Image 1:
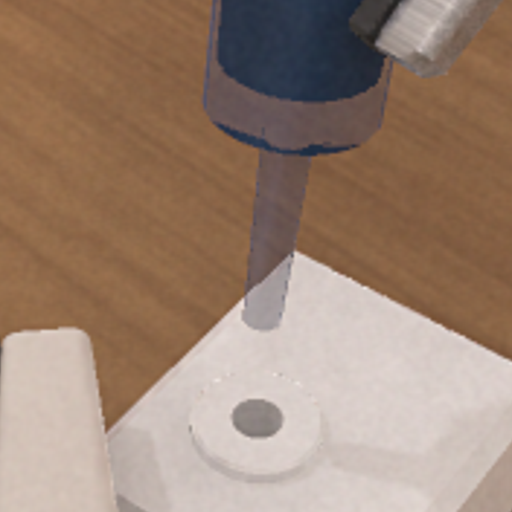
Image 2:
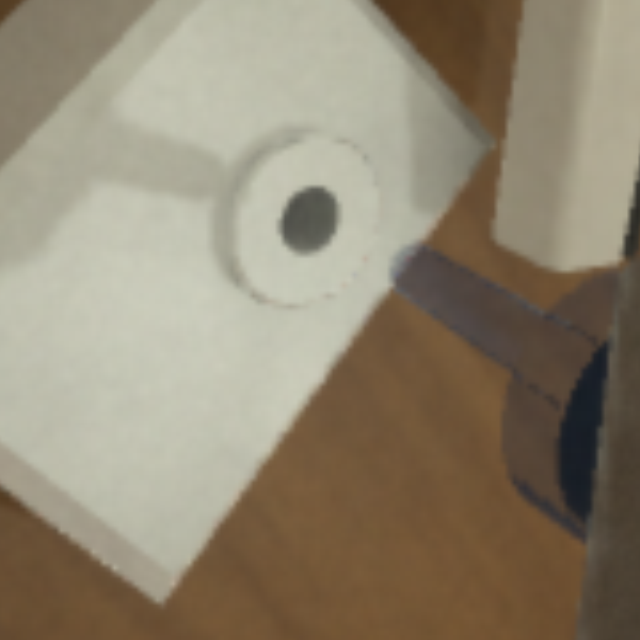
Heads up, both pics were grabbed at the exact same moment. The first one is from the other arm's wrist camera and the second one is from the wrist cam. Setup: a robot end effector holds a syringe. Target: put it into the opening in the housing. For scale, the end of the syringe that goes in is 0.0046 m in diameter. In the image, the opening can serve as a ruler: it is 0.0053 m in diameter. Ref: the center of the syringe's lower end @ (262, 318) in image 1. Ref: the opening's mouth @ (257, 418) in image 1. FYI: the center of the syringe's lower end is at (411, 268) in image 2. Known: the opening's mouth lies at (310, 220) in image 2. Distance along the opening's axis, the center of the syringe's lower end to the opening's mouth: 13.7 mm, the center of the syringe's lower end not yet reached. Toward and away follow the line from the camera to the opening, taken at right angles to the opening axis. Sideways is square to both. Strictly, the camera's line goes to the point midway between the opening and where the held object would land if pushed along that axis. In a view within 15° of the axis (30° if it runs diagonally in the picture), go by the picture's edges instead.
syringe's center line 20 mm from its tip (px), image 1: (287, 143)
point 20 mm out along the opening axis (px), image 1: (271, 280)
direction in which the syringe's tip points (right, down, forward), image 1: [-0.04, 0.78, 0.62]
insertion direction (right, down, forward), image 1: [0.01, 0.70, 0.71]
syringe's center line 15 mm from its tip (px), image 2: (526, 340)
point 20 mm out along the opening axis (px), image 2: (460, 269)
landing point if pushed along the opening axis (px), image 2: (312, 234)
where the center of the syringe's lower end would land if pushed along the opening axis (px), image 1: (253, 410)
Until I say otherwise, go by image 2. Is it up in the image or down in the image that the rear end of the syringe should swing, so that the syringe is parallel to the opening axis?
up
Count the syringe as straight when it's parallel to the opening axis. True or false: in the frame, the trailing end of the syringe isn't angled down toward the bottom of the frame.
False
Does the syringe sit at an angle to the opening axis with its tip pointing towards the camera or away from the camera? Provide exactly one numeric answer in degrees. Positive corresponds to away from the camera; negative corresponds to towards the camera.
1
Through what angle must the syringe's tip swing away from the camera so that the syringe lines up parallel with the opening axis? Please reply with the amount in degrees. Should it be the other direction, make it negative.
-1
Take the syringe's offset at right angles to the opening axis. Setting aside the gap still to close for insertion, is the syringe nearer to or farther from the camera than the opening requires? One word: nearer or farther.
farther
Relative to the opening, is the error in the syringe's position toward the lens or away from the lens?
Away from the lens
